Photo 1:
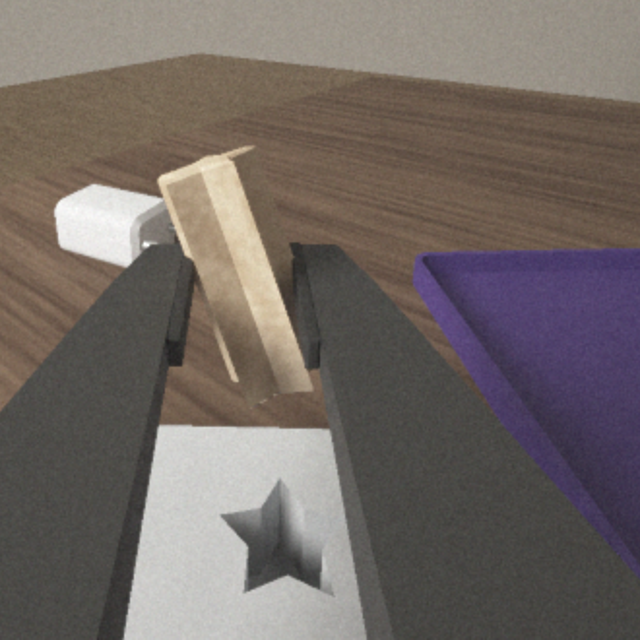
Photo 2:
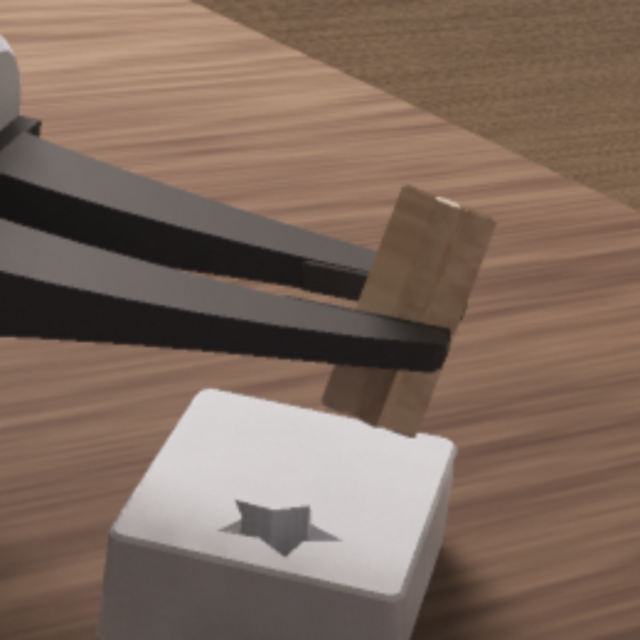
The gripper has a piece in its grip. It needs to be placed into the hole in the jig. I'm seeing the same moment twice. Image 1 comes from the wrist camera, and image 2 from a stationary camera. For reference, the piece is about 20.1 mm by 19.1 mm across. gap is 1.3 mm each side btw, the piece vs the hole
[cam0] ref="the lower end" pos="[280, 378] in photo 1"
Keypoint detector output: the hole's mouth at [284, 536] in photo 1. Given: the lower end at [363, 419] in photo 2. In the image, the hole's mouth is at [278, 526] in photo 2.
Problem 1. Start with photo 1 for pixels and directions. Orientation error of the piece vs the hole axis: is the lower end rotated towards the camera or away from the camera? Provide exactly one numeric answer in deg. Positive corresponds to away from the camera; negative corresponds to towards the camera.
-9

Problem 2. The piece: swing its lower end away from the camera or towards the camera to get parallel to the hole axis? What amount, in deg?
Away, 9°

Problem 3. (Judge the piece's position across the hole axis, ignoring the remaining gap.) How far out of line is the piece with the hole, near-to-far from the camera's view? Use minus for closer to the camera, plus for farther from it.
+13.5 mm

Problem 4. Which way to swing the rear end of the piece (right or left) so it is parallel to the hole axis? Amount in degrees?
Right, 20°

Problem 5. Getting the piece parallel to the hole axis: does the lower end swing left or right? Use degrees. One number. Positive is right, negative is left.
-20

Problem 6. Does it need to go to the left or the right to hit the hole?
right

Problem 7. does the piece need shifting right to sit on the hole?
yes

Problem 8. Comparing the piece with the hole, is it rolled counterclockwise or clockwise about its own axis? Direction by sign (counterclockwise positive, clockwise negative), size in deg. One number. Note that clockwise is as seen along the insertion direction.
0
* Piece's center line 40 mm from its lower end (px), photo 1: [212, 188]
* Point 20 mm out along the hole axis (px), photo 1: [286, 455]
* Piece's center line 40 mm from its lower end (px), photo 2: [437, 224]
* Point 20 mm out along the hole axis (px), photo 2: [291, 431]
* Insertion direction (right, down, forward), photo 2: [-0.12, 0.97, 0.21]
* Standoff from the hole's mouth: 25.4 mm
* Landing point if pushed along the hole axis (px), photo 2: [346, 540]
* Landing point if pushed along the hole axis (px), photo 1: [278, 475]
